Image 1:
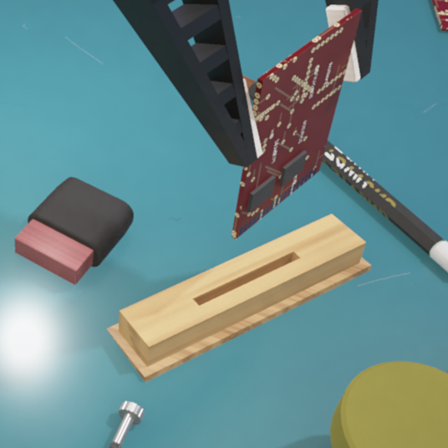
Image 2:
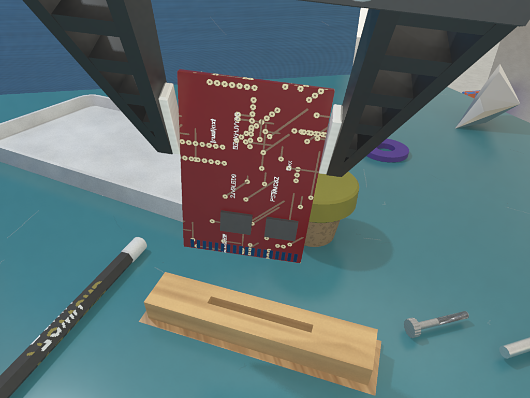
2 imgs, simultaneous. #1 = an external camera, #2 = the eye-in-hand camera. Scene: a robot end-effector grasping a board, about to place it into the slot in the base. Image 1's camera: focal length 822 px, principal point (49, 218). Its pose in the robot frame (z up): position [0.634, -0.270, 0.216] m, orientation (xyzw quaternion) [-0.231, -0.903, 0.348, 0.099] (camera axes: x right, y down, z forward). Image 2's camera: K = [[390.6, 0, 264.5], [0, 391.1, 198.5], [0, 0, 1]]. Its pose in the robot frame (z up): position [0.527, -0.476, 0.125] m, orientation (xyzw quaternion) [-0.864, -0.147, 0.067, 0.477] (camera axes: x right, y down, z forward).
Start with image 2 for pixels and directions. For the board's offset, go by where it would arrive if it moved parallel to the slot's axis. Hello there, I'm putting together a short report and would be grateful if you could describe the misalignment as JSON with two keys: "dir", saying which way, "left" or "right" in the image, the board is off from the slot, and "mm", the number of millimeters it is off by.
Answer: {"dir": "left", "mm": 5.1}
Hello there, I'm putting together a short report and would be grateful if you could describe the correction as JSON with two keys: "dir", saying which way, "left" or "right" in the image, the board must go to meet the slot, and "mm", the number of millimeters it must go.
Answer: {"dir": "right", "mm": 5.1}
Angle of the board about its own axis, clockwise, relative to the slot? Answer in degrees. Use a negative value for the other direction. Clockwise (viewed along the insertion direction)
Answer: -12
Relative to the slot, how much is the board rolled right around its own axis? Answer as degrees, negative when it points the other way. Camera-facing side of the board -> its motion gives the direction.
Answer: +12
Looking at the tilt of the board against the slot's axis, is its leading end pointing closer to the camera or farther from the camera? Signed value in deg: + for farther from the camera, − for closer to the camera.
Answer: -2
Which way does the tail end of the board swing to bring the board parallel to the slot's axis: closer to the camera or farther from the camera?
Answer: closer
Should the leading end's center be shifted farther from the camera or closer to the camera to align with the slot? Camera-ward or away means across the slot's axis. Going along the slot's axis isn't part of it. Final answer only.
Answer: closer
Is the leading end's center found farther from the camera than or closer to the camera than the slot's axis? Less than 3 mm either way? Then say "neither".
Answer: neither
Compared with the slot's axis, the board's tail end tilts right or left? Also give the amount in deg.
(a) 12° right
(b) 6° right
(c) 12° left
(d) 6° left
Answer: b
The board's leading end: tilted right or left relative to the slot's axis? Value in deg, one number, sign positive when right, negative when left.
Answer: -6
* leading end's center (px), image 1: (276, 203)
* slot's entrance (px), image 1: (247, 277)
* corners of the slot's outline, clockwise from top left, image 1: (192, 298), (293, 251), (300, 257), (199, 305)
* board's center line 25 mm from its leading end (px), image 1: (290, 141)
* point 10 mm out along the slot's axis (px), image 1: (252, 255)
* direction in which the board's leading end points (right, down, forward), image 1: [0.06, 0.66, 0.75]
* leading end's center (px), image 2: (242, 253)
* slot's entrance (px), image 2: (258, 313)
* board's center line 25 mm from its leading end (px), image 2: (247, 191)
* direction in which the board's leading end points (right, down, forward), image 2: [-0.09, 0.82, 0.57]
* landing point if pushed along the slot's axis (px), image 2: (245, 309)
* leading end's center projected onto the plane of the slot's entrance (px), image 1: (261, 271)
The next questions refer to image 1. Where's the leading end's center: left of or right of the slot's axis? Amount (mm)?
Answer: 3.7 mm right
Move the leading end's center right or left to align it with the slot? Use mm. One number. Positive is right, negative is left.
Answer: -3.7
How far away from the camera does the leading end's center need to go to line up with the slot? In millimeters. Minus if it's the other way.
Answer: -4.0
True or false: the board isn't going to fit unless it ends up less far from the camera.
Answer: True
